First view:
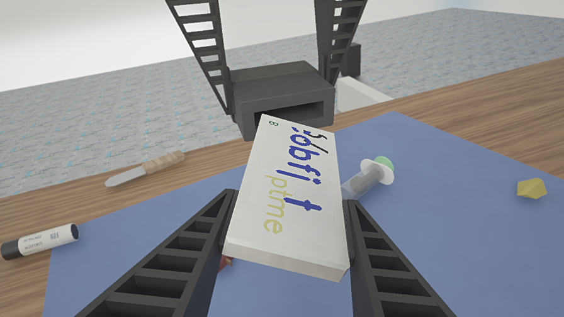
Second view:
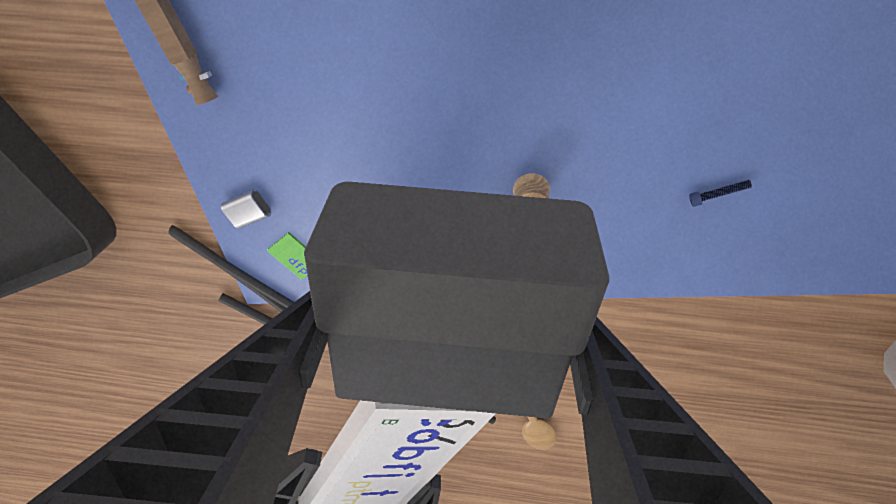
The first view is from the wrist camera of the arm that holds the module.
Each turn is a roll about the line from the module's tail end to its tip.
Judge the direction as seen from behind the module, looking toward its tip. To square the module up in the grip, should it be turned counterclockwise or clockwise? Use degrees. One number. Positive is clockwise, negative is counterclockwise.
-12.2
